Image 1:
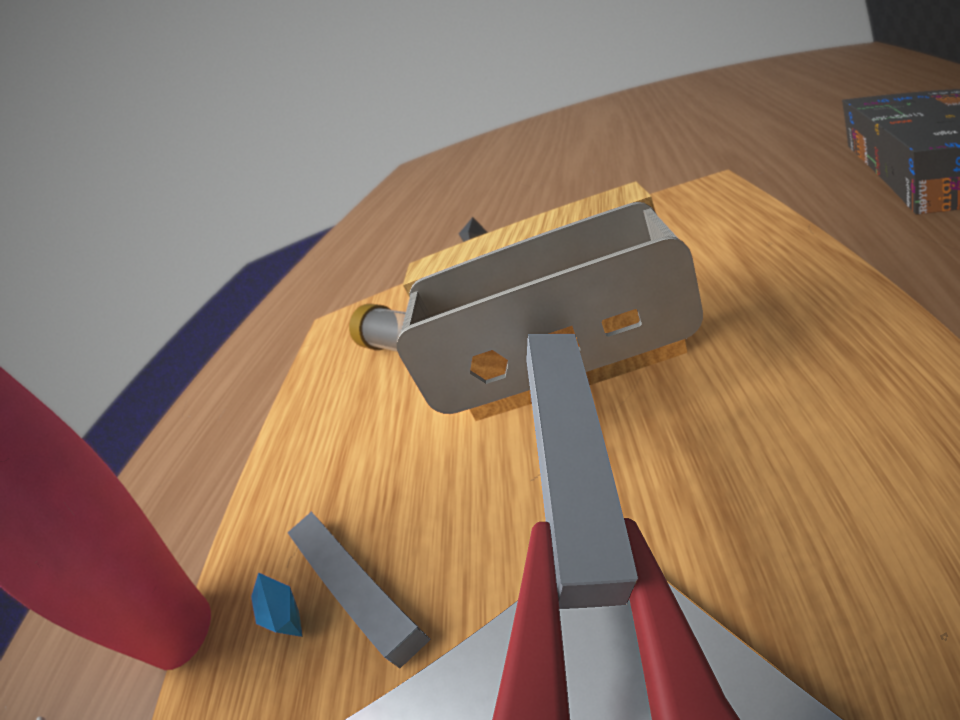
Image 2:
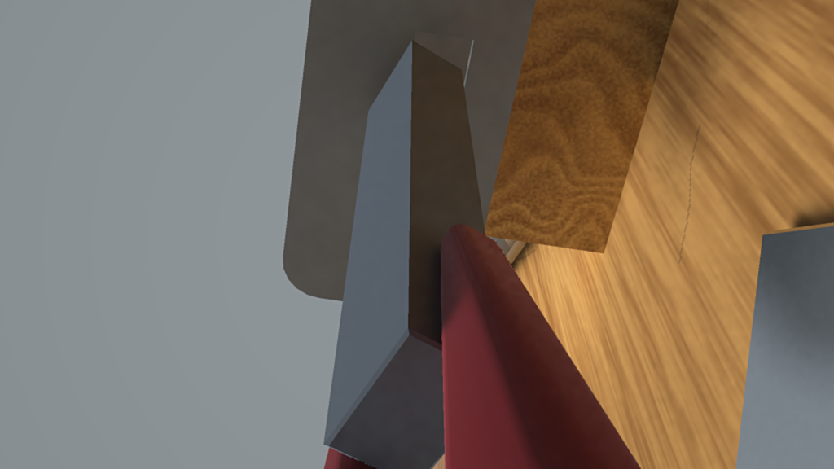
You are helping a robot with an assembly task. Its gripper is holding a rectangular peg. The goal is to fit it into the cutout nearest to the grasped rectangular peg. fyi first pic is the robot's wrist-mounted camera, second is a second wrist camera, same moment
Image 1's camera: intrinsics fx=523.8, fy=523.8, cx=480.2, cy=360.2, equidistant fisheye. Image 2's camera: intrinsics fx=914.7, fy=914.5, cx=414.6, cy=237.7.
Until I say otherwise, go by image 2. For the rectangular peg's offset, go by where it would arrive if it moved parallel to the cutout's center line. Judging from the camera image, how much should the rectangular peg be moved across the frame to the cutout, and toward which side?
4 mm toward the right
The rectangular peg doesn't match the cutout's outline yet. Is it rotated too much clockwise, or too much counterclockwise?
It's rotated too much clockwise.
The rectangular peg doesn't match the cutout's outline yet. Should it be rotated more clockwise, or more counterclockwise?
It should be rotated more counterclockwise.
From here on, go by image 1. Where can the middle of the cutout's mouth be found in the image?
[554, 345]
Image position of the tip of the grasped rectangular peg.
[550, 346]
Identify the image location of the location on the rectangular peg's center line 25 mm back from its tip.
[560, 395]
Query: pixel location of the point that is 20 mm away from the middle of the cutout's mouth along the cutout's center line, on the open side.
[562, 381]
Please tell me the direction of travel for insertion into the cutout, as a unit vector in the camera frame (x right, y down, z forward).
[0.00, -0.56, 0.83]
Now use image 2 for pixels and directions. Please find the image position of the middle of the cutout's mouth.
[437, 76]
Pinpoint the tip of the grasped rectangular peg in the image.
[414, 89]
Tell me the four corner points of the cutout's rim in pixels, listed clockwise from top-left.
[415, 30], [473, 40], [458, 120], [402, 112]
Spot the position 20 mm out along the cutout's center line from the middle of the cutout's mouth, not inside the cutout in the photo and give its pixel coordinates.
[440, 115]
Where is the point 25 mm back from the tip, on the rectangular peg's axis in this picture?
[414, 144]
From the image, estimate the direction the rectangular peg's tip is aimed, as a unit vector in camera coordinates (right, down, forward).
[0.00, -0.47, 0.88]
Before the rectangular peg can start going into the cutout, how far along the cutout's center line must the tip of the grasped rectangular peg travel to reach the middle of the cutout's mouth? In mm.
6 mm
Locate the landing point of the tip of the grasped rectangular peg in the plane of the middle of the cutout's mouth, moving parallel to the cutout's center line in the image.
[414, 78]
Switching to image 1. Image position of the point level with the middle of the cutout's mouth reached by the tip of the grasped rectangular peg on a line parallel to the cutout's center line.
[548, 336]
